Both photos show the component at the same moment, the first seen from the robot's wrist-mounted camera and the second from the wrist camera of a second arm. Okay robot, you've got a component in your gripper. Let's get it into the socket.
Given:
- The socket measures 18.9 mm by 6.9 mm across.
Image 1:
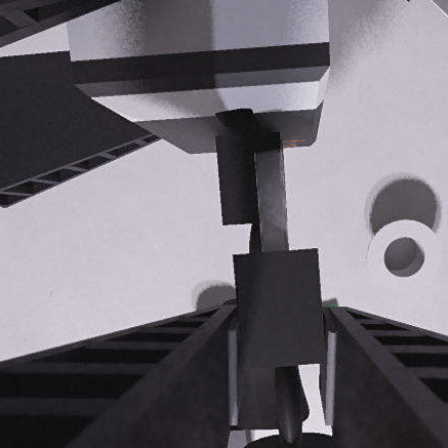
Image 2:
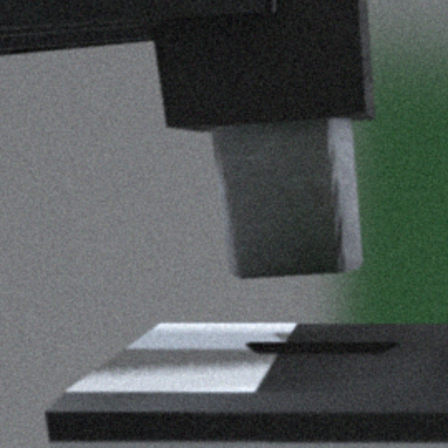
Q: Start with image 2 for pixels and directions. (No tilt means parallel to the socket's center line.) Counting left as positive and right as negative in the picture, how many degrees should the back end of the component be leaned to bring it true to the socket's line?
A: -4°
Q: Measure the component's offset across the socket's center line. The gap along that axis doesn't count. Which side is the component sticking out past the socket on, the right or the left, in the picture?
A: left
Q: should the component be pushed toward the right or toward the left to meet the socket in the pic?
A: toward the right
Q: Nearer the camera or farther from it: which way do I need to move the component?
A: Nearer the camera.
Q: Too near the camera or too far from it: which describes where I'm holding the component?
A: Too far from it.
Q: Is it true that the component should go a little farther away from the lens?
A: No
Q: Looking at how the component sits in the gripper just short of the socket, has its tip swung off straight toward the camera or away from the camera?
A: Its tip has swung 2° toward the camera.
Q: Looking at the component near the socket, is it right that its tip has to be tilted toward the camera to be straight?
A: No
